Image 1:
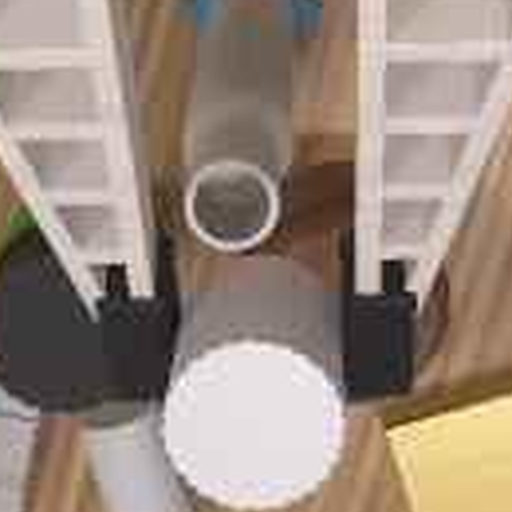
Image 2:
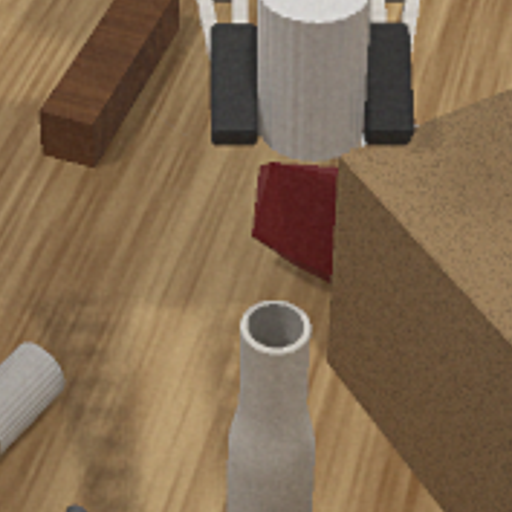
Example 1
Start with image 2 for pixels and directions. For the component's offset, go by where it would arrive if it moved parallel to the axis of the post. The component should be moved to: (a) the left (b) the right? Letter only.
a
